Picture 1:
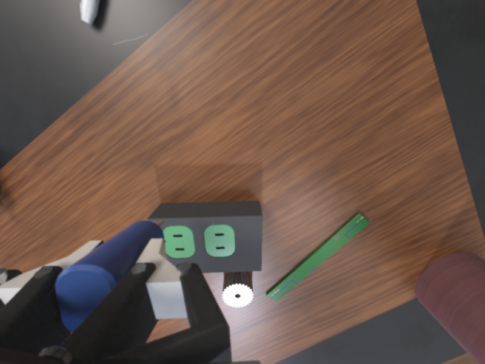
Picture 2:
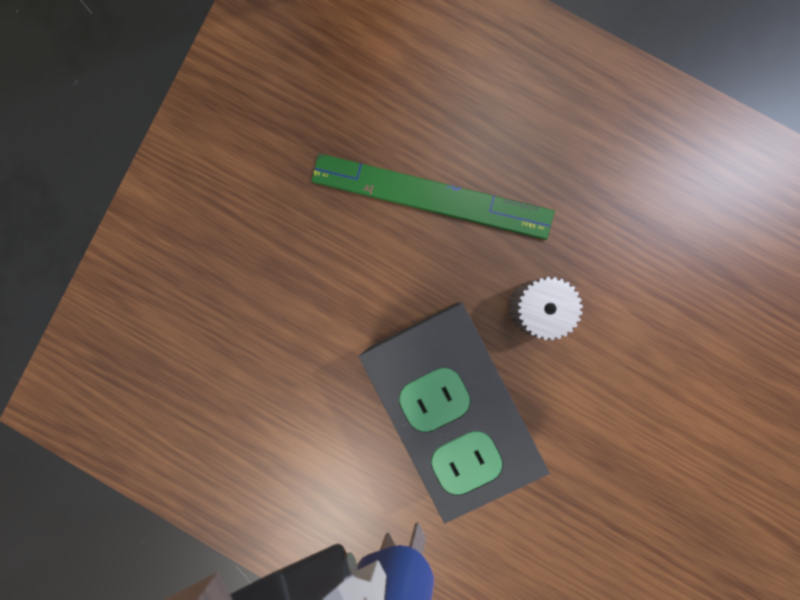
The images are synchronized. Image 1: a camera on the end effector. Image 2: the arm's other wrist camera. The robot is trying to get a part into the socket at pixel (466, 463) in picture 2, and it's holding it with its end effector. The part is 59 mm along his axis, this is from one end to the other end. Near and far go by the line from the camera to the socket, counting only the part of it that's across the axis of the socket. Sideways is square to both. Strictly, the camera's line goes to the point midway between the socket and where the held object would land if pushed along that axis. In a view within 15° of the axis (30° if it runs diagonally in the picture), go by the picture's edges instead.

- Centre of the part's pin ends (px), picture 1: (159, 231)
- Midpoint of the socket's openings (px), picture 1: (178, 242)
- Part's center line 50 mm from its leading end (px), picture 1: (105, 285)
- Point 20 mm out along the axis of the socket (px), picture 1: (170, 259)
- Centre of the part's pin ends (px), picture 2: (405, 534)
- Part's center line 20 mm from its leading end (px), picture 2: (392, 582)
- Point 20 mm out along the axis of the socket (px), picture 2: (473, 488)
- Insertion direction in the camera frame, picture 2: [0.04, -0.02, 1.00]
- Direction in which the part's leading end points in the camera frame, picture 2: [0.20, -0.09, 0.97]
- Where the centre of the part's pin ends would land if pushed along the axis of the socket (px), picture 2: (409, 489)
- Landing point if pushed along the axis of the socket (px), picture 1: (174, 209)

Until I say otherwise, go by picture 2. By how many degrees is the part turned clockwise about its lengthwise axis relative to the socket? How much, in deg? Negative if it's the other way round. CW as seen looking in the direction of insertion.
0

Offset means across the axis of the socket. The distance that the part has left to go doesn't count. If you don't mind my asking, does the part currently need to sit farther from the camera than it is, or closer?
closer

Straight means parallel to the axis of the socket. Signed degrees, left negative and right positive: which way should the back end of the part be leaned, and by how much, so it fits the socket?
+10°

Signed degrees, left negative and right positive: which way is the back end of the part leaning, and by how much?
-10°

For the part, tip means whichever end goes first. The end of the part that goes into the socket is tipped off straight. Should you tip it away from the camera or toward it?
away

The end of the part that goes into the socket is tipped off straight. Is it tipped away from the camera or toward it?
toward
